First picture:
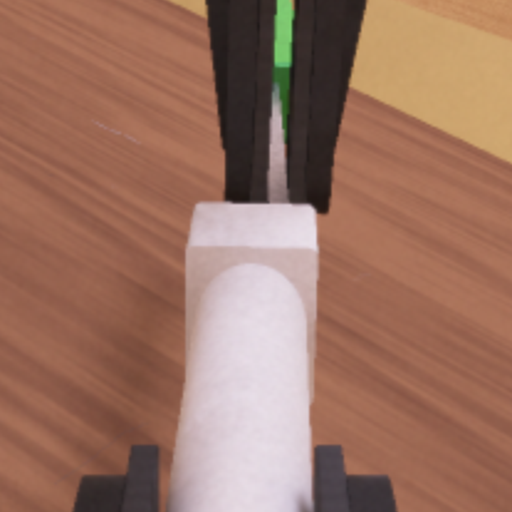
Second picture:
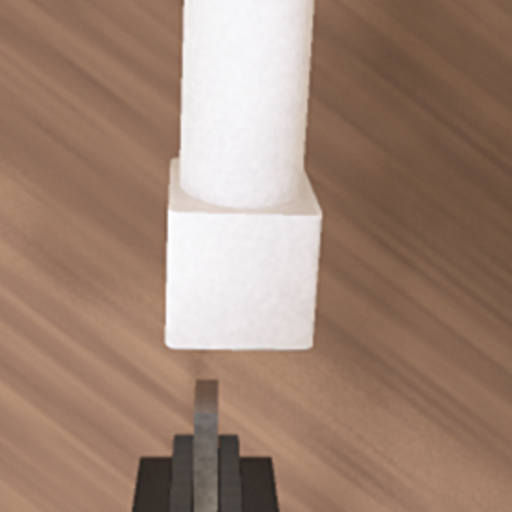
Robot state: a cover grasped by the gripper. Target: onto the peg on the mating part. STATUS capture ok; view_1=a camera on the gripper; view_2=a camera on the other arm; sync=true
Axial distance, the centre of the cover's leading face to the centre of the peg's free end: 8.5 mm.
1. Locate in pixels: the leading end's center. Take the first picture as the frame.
[253, 277]
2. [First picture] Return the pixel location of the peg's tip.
[277, 233]
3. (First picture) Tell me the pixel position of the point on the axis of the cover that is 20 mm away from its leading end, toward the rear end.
[248, 354]
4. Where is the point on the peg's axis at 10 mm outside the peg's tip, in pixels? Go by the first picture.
[279, 264]
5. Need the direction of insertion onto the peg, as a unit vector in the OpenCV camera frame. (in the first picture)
[-0.05, -0.27, 0.96]
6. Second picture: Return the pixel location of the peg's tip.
[206, 395]
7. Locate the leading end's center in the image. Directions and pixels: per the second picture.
[235, 310]
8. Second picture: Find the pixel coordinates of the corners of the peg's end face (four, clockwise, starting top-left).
[195, 379], [218, 379], [218, 413], [193, 413]
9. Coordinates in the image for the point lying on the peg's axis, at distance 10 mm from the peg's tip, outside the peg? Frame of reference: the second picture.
[207, 306]
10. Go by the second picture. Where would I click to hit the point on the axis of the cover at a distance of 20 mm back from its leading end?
[243, 120]
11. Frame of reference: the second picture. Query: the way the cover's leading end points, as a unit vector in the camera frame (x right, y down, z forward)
[-0.05, 0.95, 0.31]
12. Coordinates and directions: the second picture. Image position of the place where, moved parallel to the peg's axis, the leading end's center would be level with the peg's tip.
[233, 384]
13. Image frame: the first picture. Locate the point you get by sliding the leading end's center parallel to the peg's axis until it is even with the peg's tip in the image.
[253, 250]
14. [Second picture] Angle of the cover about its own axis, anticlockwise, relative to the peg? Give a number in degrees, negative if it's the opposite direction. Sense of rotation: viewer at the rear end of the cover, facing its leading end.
2
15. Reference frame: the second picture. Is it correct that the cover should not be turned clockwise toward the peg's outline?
No
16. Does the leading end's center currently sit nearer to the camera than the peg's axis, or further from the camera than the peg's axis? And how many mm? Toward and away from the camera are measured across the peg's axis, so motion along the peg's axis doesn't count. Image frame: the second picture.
Further, 2.4 mm
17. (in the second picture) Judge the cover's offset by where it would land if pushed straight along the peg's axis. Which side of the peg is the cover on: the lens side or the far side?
the far side
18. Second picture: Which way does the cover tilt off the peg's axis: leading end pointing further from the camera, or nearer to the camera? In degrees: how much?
0°
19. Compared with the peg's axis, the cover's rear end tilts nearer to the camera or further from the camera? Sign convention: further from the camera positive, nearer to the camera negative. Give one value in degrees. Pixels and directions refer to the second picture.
0
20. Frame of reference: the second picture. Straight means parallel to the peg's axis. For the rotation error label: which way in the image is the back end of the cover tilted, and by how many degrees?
Right, 2°
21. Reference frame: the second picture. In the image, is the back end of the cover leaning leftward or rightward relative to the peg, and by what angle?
Rightward, 2°
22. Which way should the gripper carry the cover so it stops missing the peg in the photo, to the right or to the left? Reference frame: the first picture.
It should carry it to the right.
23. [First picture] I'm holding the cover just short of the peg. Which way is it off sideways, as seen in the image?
Left.
